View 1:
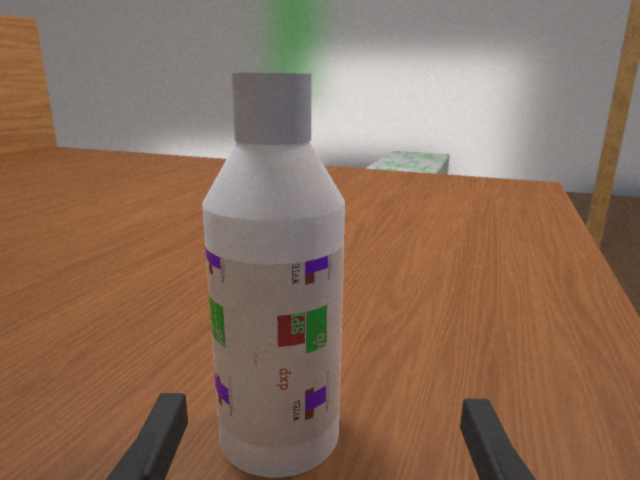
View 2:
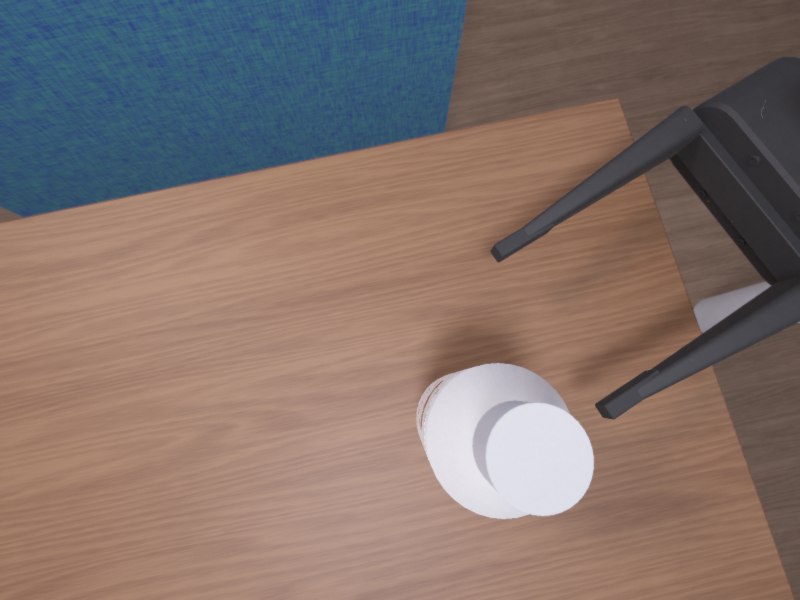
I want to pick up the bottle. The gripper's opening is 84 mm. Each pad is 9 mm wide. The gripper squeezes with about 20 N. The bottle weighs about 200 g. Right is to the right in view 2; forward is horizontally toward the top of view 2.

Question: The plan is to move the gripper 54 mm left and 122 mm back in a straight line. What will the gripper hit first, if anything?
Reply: The bottle
